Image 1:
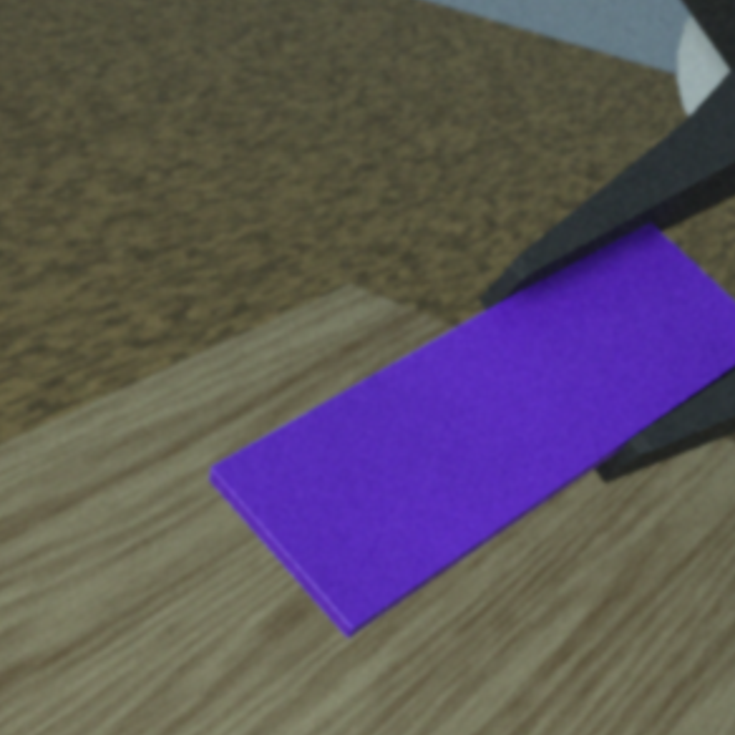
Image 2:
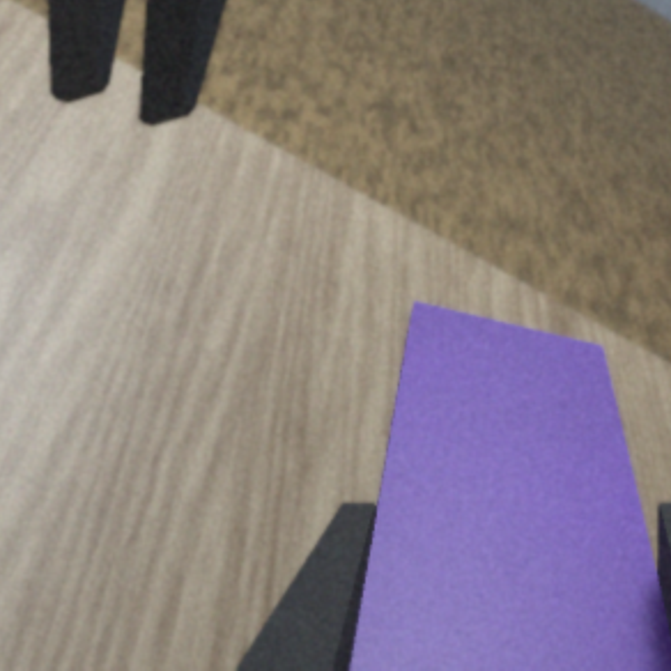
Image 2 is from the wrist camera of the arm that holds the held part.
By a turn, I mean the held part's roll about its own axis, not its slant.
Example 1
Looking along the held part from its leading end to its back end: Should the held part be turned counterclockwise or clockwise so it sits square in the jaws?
Clockwise
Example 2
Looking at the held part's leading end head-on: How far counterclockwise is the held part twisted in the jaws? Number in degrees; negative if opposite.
14
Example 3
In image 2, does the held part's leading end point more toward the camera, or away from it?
Away
